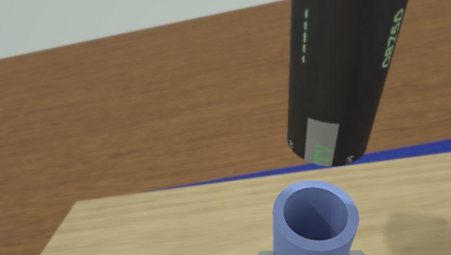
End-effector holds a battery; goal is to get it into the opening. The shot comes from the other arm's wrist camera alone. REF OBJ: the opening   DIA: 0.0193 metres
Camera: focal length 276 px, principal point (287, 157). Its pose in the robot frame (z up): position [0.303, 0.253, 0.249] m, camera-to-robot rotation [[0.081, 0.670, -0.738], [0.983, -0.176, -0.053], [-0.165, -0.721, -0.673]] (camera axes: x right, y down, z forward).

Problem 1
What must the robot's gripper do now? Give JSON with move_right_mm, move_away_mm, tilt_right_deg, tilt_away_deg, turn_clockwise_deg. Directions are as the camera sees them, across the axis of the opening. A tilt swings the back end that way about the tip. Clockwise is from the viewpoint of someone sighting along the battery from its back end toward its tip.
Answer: {"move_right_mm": 0.2, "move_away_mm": 0.1, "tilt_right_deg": 0, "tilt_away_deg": 0, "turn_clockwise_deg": 0}
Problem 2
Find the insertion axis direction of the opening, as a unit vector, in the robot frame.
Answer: [0.00, -0.20, -0.98]
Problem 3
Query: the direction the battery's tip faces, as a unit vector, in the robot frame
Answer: [0.00, -0.19, -0.98]
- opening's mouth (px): (315, 211)
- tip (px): (326, 140)
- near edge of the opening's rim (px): (311, 239)
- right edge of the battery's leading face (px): (366, 146)
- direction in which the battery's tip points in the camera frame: [-0.03, 0.74, 0.67]
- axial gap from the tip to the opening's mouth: 0.0272 m
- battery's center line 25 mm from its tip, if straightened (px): (344, 25)
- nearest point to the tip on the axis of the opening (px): (327, 140)
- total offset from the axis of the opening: 0.0002 m
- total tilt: 0°
